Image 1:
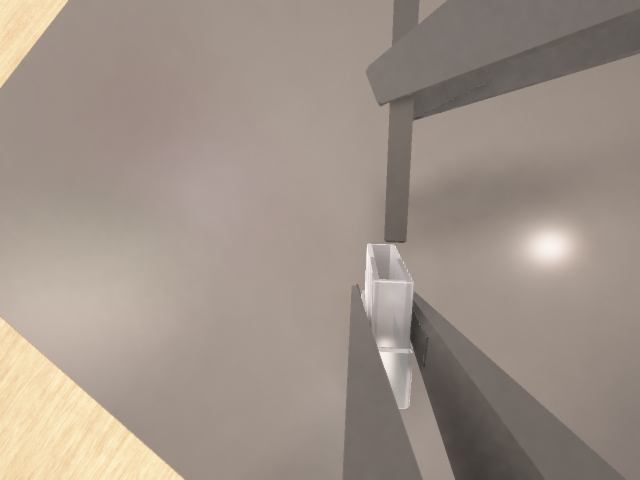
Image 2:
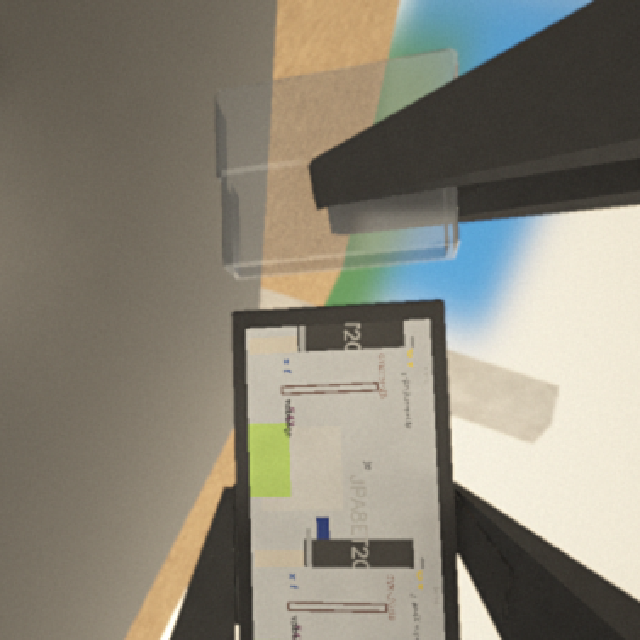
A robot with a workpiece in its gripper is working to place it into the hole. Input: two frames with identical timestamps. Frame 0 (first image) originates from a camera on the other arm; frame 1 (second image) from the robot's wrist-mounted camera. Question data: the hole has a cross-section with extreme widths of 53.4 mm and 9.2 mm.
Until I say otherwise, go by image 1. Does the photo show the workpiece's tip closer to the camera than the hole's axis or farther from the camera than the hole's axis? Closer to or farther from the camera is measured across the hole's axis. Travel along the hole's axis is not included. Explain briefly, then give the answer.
Image 1: tip at (395, 229), hole at (385, 259)
Image 2: tip at (334, 307), hole at (337, 262)
Let g be the gap along the axis, d the offset away from image 1's camera, and s the offset to the right in image 1
s ≈ 3.1 mm
In image 1 it looks 12.2 mm out along the axis: 0.97 g + 0.25 d = 12.2
In image 2 it looks -0.9 mm across the axis (right is positive): -1.0 d + 0.04 s = -0.9
Solving: g = 12.3 mm, d = 1.0 mm
Answer: farther
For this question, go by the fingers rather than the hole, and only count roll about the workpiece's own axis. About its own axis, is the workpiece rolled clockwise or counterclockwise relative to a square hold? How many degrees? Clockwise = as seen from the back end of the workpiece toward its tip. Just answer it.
counterclockwise, 8°
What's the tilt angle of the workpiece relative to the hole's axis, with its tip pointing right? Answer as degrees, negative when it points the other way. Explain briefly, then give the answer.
Tip at (395, 229)
50 mm back along its center line: (401, 98)
If it were straight, that would be at (403, 98)
The difference has a component of 1.6 px left
At about 2.73 px/mm, that's 1.6 / 2.73 = 0.6 mm
Its back end leans asin(0.6 / 50) = 1° that way, so its tip points right
Answer: 1
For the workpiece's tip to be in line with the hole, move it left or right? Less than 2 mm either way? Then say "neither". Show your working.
Tip at (395, 229), hole at (385, 259)
Gap along the axis ≈ 12.4 mm
Pushed straight in, it lands at (393, 258)
Its miss has a component of 7.6 px right
Scale that way ≈ 2.47 px/mm
Offset = 7.6 / 2.47 = 3.1 mm
Answer: left
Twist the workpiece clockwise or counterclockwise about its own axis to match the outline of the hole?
counterclockwise
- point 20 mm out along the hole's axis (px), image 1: (388, 210)
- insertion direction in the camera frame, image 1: [-0.01, 0.98, 0.21]
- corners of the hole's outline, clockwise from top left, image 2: (232, 267), (449, 245), (445, 257), (240, 277)
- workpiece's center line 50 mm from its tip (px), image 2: (341, 508)
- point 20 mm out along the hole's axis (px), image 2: (339, 339)
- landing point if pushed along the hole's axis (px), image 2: (333, 259)
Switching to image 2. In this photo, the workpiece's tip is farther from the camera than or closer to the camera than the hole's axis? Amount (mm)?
closer, 3.1 mm
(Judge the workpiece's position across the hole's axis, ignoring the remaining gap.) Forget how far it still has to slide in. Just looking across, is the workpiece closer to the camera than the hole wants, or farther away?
closer
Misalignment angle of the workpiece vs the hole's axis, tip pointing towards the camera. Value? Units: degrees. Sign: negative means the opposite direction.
1
